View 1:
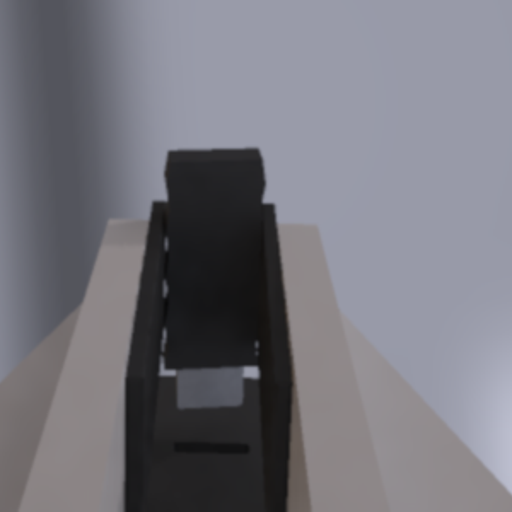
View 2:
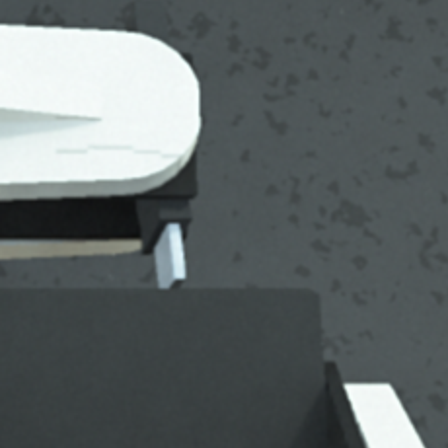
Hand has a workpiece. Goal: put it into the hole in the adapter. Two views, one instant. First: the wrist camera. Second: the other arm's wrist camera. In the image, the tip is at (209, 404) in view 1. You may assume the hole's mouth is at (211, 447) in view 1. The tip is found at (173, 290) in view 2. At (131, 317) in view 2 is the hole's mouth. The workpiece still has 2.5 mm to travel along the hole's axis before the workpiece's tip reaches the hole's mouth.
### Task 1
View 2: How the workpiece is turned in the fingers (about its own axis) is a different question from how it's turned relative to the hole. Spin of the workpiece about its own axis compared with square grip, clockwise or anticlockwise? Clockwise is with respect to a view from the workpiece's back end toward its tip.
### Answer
Anticlockwise
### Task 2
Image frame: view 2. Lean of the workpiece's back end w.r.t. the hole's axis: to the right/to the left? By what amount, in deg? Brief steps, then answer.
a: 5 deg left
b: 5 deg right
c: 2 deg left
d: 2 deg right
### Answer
Tip at (173, 290)
20 mm back along its center line: (147, 79)
If it were straight, that would be at (167, 78)
The difference has a component of 19.9 px to the left
At about 11.12 px/mm, that's 19.9 / 11.12 = 1.8 mm
Its back end leans asin(1.8 / 20) = 5° that way, so its tip points to the right
Final answer: a
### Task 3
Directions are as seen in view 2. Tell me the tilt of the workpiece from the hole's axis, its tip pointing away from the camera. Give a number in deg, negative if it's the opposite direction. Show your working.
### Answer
Tip at (173, 290)
20 mm back along its center line: (147, 79)
If it were straight, that would be at (167, 78)
The difference has a component of 0.4 px nearer to the camera
At about 4.88 px/mm, that's 0.4 / 4.88 = 0.1 mm
Its back end leans asin(0.1 / 20) = 0° that way
Final answer: 0
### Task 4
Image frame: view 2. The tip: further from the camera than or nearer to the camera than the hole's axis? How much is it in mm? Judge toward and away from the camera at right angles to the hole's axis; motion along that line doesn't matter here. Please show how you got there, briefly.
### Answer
View 2: tip at (173, 290), hole at (131, 317)
View 1: tip at (209, 404), hole at (211, 447)
Let g be the gap along the axis, d the offset away from view 2's camera, and s the offset to the right in view 2
s ≈ 3.6 mm
In view 2 it looks 2.3 mm out along the axis: 0.96 g - 0.29 d = 2.3
In view 1 it looks -0.3 mm across the axis (right is positive): -1.0 d + 0.06 s = -0.3
Solving: g = 2.6 mm, d = 0.5 mm
Final answer: 0.5 mm further
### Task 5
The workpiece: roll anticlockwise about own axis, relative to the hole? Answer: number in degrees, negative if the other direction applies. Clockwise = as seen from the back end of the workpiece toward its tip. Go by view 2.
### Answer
7
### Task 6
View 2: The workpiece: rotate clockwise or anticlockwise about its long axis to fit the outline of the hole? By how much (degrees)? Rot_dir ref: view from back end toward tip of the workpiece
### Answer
7 deg clockwise
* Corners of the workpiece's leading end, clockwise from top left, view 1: (175, 402), (241, 399), (242, 405), (176, 408)
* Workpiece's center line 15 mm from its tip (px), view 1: (212, 263)
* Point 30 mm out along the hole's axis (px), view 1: (219, 139)
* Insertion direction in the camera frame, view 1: [-0.02, 0.96, 0.28]
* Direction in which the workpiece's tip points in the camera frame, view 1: [-0.02, 0.93, 0.36]
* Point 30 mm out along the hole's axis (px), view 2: (126, 2)
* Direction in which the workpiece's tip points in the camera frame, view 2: [0.10, 0.94, -0.34]
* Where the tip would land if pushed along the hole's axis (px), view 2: (173, 318)
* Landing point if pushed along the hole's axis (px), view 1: (208, 427)
